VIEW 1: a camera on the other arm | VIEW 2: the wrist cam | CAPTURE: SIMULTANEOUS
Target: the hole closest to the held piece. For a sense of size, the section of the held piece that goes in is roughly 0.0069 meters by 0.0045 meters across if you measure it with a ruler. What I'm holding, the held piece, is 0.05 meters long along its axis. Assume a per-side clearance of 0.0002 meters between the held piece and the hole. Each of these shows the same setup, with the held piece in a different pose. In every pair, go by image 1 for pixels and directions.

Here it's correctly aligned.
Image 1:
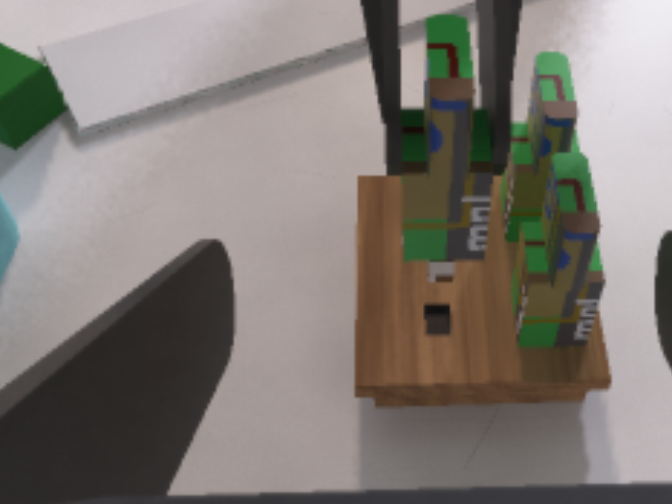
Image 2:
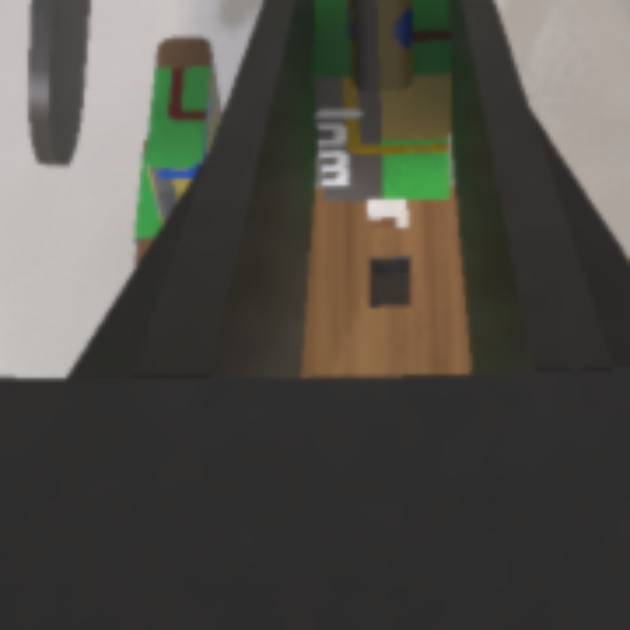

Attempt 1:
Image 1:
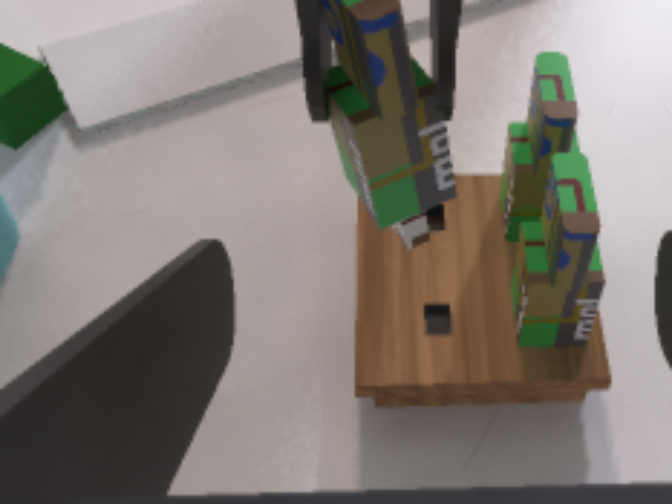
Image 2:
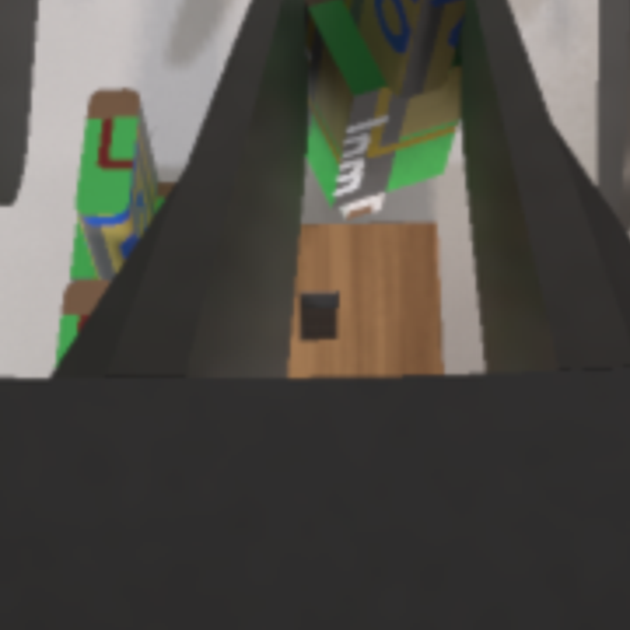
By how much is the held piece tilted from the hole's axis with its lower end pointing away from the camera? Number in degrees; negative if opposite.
-3
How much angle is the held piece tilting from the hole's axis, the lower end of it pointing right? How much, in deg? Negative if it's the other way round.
9
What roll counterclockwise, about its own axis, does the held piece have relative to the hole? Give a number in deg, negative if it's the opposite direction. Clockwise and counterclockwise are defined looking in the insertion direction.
24
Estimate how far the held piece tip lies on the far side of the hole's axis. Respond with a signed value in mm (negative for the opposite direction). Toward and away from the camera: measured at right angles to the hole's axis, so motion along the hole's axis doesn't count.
-0.7
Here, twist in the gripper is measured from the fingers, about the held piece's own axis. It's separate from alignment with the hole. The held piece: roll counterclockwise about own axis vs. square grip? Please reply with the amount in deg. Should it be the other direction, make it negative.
24
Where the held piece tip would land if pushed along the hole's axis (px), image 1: (410, 321)

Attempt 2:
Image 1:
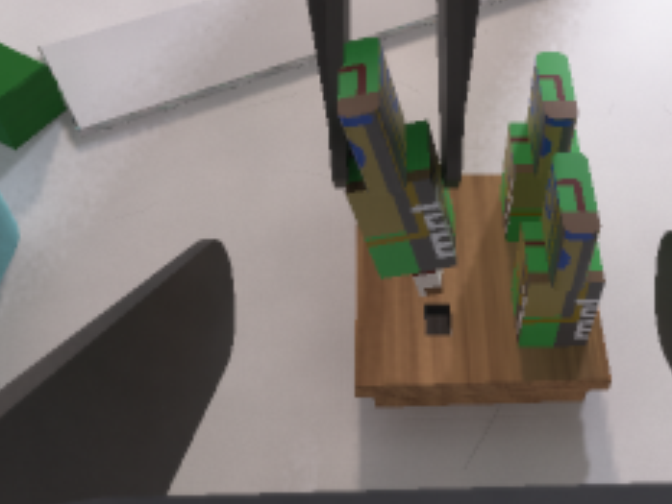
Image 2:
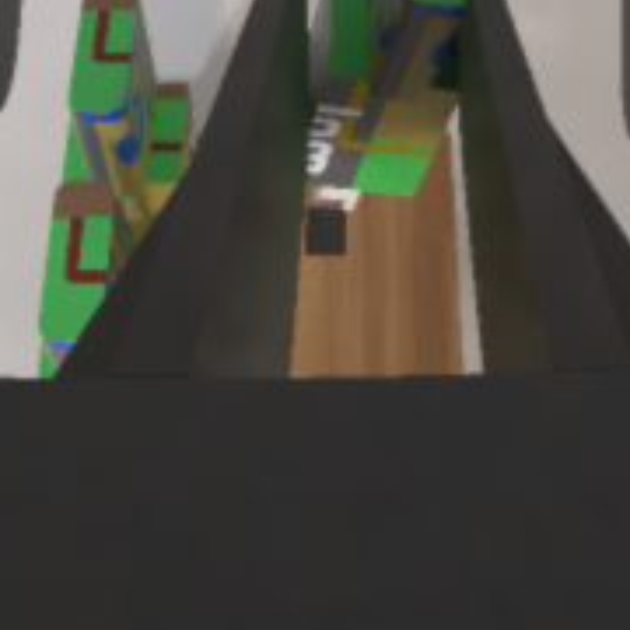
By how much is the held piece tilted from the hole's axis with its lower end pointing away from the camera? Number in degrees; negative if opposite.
-3
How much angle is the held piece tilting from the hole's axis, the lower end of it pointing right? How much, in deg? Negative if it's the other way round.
14
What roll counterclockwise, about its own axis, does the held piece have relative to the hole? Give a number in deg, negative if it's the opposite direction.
0
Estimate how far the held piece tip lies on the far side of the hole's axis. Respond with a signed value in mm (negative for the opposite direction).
0.8
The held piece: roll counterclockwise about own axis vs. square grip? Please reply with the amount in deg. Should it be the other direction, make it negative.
0
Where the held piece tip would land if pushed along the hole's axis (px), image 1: (430, 316)

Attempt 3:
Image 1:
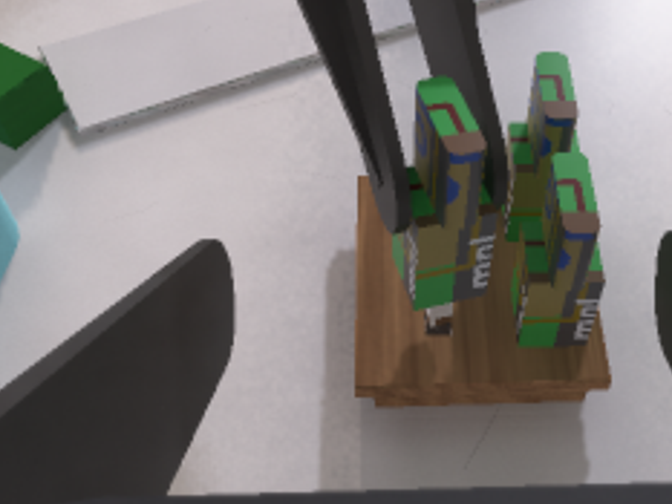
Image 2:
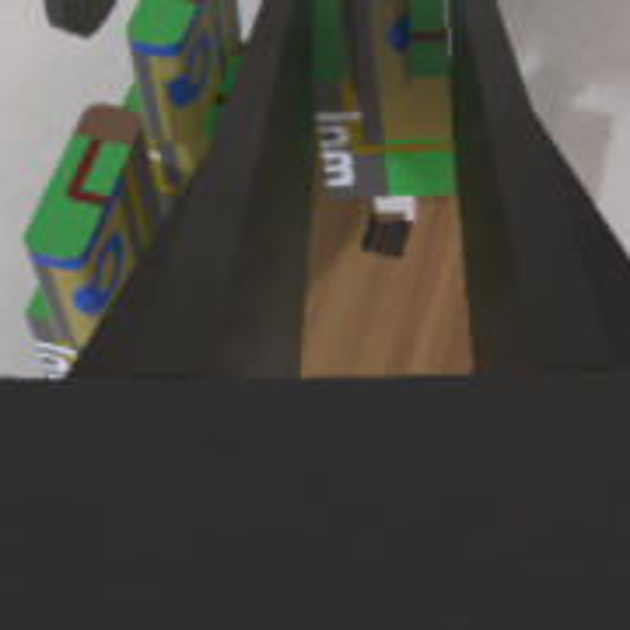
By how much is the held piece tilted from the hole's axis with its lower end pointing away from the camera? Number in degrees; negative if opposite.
-4
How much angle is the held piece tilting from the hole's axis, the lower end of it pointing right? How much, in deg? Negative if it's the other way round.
-1
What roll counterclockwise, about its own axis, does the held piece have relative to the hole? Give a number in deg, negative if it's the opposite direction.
15
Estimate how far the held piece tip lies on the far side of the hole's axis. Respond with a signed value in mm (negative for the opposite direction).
-1.5
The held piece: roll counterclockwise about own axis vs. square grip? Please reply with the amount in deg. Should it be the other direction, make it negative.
0
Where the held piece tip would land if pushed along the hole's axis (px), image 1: (434, 325)

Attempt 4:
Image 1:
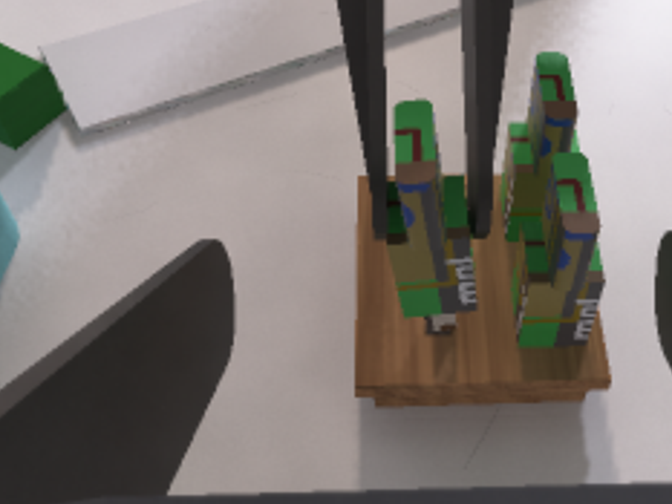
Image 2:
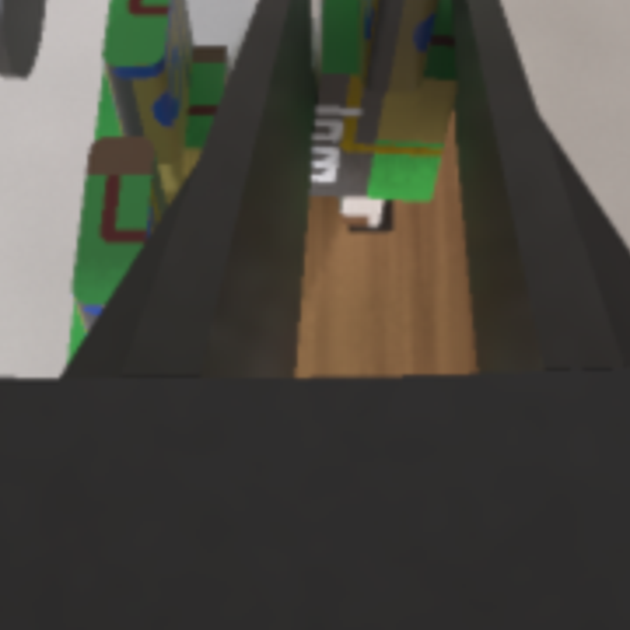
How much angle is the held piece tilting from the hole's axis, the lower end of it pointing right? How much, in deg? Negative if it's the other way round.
7
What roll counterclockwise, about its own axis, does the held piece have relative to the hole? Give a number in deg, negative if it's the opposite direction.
0
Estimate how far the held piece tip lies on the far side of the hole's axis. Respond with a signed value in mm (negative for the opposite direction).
0.1
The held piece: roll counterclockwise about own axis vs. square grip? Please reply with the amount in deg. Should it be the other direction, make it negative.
0
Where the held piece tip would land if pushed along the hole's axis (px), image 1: (445, 319)

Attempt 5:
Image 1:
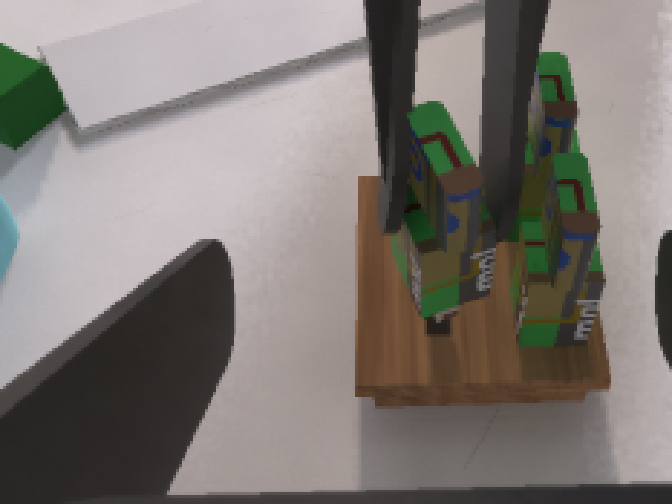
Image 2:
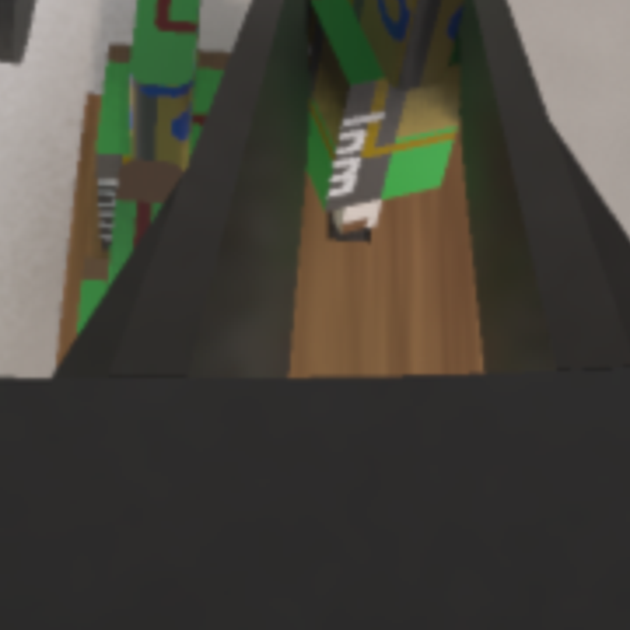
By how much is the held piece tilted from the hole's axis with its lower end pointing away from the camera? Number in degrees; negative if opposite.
6
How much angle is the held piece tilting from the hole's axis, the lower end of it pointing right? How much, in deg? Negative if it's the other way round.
1
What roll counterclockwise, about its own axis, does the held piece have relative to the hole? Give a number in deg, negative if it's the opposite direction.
20
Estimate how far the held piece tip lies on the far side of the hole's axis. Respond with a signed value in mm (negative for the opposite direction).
1.2
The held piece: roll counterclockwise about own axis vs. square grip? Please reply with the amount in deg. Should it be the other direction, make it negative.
20
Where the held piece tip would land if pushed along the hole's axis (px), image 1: (440, 314)
